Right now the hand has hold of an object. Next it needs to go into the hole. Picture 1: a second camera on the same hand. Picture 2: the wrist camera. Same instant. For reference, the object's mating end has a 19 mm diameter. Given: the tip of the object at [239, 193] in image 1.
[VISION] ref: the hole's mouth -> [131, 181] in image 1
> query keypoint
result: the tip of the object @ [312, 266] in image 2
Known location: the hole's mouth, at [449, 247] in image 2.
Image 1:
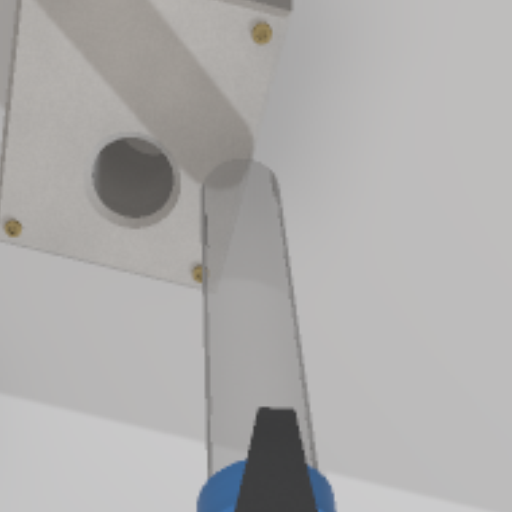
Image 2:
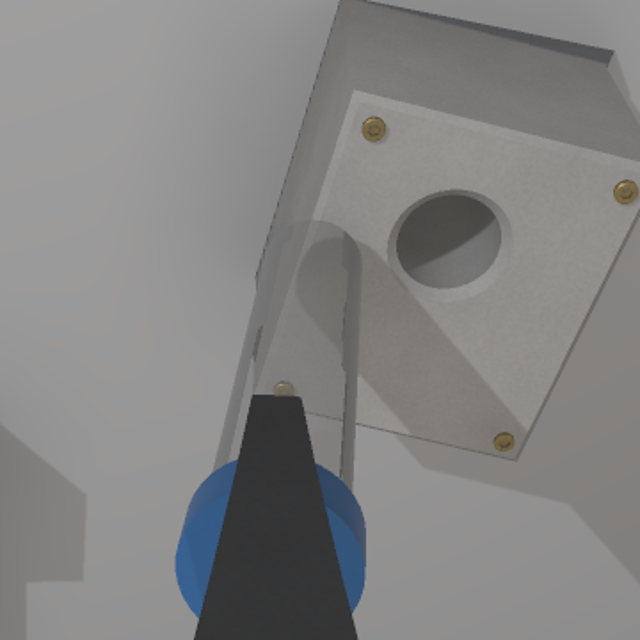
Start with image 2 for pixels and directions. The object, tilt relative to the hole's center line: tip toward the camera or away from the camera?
away
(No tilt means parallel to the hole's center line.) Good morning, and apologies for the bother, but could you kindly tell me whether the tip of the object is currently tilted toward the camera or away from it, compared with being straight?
Away
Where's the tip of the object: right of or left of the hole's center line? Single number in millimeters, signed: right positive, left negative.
-26
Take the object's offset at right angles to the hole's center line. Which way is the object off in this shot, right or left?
It's off to the left.
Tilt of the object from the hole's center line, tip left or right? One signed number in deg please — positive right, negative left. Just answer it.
3
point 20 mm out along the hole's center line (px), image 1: [121, 213]
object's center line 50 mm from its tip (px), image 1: [250, 319]
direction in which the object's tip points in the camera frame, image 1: [-0.01, -0.72, 0.69]
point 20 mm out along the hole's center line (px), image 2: [461, 297]
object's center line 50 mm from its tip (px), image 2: [297, 370]
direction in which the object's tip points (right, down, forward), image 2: [0.15, -0.49, 0.86]
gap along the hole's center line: 8 mm
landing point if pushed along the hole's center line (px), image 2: [311, 246]
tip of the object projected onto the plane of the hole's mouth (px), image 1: [240, 181]
